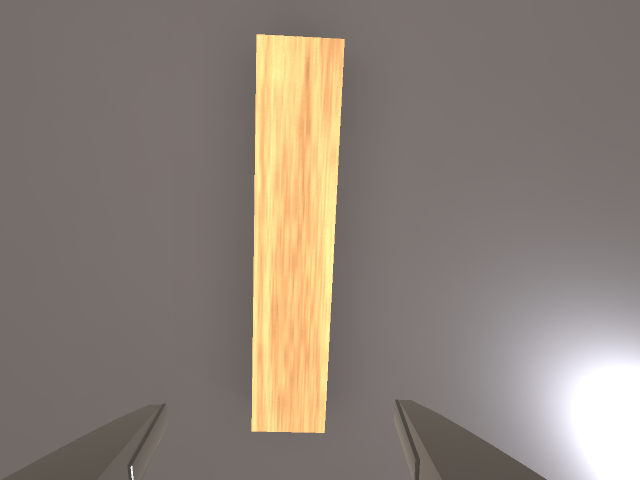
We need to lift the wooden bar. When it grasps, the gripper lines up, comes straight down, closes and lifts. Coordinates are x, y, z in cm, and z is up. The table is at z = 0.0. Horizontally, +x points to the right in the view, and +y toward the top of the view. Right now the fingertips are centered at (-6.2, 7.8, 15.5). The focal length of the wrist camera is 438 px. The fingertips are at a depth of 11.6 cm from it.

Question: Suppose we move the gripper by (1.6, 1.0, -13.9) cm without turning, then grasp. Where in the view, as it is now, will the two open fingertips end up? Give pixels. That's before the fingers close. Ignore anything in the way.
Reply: (271, 251) and (376, 251)

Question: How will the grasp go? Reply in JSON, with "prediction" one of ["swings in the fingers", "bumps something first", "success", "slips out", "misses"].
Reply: {"prediction": "bumps something first"}

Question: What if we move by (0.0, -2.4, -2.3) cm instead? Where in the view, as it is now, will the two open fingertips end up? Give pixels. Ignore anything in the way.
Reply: (195, 439) and (379, 436)

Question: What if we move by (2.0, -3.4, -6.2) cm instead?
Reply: (267, 398) and (409, 395)

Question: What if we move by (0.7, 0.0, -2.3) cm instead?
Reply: (213, 370) and (402, 367)

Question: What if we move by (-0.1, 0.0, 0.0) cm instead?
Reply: (164, 413) and (392, 409)
